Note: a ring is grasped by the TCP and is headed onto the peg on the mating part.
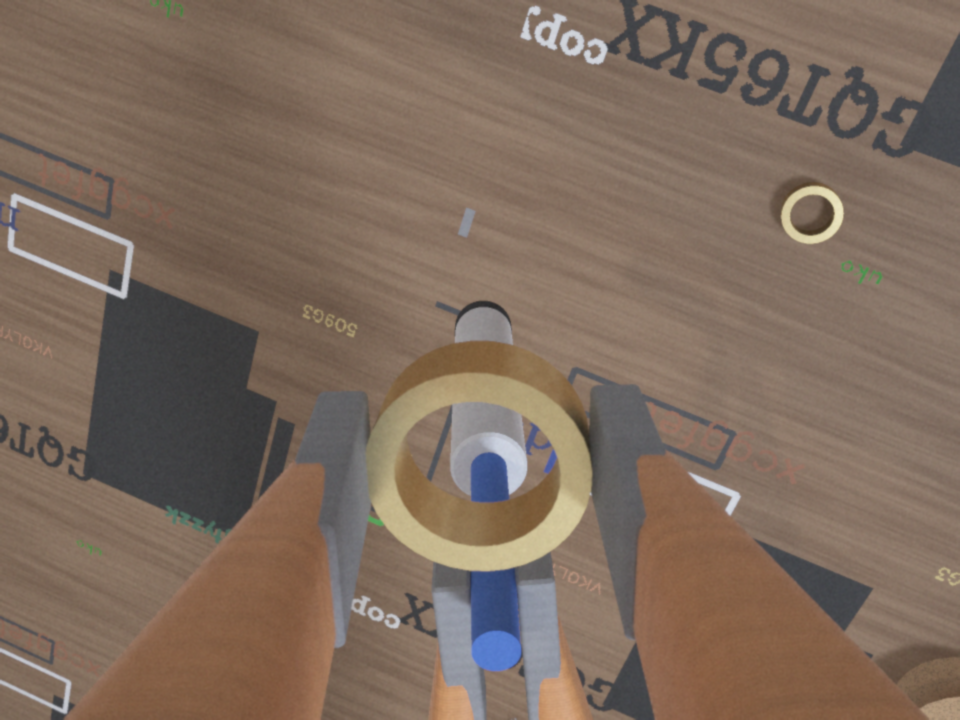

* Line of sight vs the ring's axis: 29°
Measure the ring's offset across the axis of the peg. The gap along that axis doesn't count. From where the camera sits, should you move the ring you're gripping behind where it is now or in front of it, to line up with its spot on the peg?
Behind
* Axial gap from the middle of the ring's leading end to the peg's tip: 0.12 cm
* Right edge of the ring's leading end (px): [589, 437]
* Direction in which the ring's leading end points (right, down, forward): [0.08, -0.40, 0.91]
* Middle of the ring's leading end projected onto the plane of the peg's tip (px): [483, 431]
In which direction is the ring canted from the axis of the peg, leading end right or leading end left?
Right
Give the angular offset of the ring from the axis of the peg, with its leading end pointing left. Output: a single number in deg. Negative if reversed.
-5
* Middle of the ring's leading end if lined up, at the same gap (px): [496, 657]
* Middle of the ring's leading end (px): [483, 436]
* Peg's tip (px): [496, 651]
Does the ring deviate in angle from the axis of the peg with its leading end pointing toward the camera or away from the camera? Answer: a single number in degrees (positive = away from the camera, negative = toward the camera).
-1
